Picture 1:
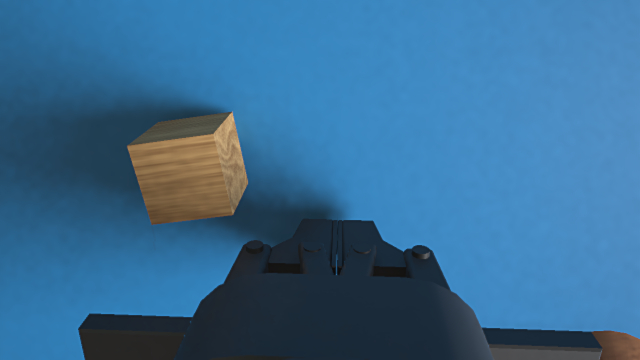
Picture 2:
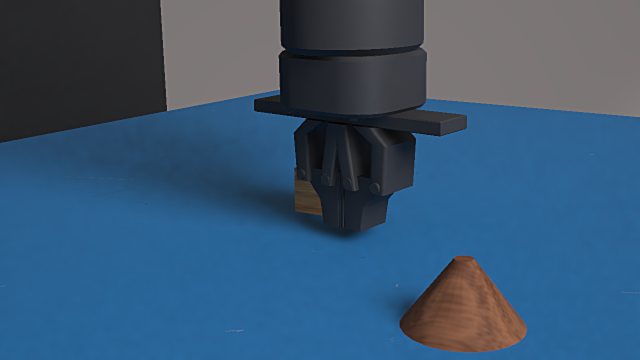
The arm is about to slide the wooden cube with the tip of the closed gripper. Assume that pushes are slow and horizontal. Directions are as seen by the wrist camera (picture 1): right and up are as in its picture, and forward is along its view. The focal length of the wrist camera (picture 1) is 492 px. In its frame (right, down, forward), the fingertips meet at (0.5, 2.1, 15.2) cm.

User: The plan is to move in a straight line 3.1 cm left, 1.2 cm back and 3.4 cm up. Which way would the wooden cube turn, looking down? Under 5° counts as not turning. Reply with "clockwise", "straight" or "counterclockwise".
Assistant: counterclockwise

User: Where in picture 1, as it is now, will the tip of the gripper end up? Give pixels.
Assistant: (231, 133)
